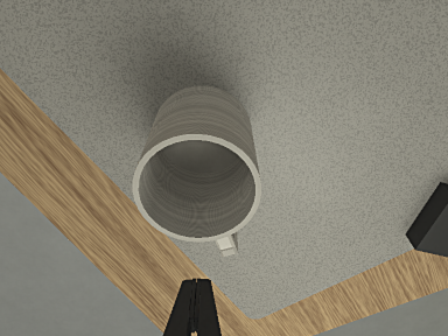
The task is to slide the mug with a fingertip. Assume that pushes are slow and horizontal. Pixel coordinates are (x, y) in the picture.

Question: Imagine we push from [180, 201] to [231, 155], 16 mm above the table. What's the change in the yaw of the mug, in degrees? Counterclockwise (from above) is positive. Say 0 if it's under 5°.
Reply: 40
